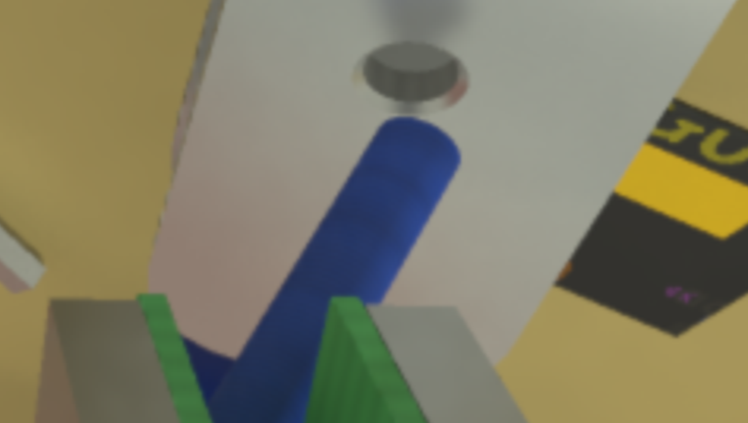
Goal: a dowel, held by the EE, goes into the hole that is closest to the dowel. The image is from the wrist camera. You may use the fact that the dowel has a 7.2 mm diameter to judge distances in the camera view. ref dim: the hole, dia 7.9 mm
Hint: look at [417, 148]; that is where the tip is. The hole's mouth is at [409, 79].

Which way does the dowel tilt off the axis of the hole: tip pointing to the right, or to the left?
Right

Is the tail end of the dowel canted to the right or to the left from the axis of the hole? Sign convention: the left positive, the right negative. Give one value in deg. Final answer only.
18.7
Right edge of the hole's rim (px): [458, 82]
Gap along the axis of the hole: 7.7 mm
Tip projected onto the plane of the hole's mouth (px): [423, 82]
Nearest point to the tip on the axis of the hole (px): [404, 145]
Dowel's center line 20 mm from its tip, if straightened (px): [402, 341]
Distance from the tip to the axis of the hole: 1.1 mm
